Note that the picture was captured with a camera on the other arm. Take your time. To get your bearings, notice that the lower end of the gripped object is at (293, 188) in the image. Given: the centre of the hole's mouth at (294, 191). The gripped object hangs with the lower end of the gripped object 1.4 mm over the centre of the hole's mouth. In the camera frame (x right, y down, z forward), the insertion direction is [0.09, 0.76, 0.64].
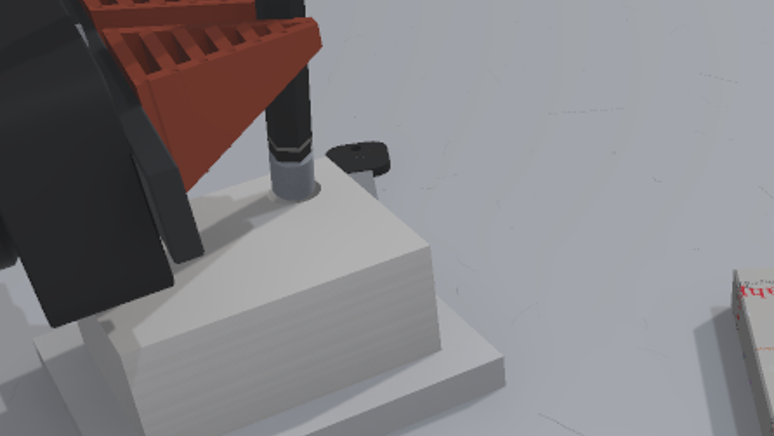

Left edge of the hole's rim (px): (267, 195)
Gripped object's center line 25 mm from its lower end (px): (287, 107)
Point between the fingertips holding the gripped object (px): (305, 19)
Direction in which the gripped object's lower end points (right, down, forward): [-0.04, 0.58, 0.81]
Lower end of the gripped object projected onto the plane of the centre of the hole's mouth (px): (294, 193)
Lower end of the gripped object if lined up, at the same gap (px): (293, 186)
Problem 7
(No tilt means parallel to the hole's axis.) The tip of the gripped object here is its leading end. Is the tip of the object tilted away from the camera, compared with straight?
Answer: Yes
